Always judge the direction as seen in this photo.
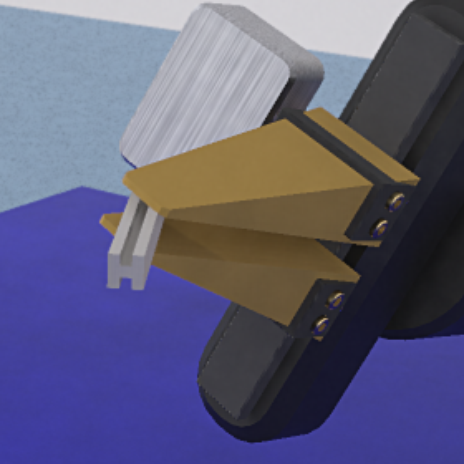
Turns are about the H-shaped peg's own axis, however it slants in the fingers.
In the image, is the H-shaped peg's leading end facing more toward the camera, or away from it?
Toward
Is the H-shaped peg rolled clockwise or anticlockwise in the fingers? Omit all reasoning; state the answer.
Anticlockwise
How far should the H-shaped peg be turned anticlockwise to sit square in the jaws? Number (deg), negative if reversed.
-26
